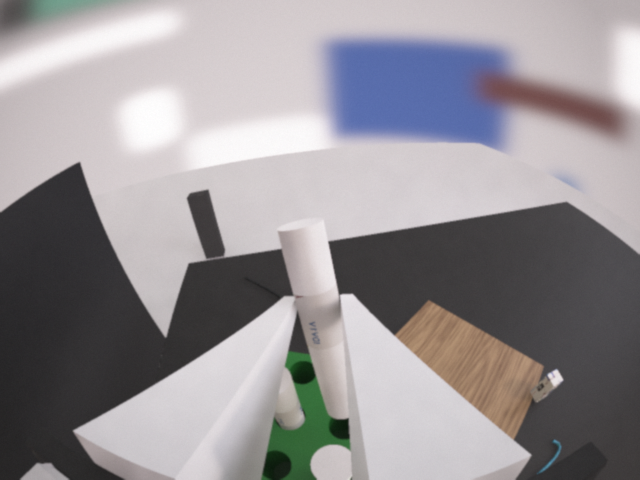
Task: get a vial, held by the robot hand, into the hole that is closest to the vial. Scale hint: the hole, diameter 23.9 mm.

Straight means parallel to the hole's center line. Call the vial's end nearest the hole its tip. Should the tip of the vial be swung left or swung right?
It should be swung left.
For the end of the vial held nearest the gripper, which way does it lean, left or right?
left
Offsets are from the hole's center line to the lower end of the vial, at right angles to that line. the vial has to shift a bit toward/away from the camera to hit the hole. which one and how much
toward, 2 mm
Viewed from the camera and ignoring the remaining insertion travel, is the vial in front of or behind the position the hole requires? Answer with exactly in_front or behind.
behind
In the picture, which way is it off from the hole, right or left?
left
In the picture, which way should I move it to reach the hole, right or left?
right
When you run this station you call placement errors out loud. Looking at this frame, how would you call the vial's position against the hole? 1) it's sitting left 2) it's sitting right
1
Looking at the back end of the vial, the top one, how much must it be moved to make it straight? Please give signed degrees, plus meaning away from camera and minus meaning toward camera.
-17°
